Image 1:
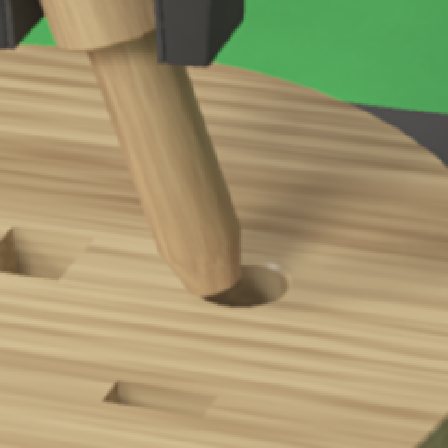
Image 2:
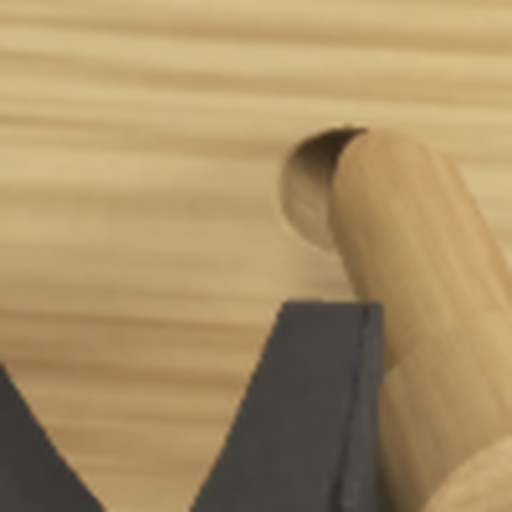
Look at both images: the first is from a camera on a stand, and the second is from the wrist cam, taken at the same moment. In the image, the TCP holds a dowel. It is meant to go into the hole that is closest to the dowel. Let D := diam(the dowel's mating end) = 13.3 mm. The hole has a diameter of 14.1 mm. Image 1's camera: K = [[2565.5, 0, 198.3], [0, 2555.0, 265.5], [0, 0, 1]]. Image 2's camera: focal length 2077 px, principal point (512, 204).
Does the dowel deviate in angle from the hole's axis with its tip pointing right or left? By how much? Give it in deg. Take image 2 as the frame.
Left, 15.4°
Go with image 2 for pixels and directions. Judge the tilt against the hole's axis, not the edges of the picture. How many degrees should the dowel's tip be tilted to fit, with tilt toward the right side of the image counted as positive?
15.4°
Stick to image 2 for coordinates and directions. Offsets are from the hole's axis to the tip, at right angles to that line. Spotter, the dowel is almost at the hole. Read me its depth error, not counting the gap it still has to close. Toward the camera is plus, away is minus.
+5 mm
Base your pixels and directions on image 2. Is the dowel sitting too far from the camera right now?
No
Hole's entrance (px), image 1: (243, 283)
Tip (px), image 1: (214, 282)
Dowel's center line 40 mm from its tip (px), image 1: (133, 51)
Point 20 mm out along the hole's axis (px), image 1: (237, 170)
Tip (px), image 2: (379, 168)
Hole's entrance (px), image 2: (349, 197)
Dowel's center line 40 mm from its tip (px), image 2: (480, 390)
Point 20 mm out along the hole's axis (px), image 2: (331, 301)
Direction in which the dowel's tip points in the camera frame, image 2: [-0.25, -0.46, 0.85]
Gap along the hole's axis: 2 mm
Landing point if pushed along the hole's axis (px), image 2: (381, 157)
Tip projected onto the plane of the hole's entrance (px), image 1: (215, 294)
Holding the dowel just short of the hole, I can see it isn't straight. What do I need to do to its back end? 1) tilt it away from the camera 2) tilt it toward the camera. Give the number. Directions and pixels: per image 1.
2
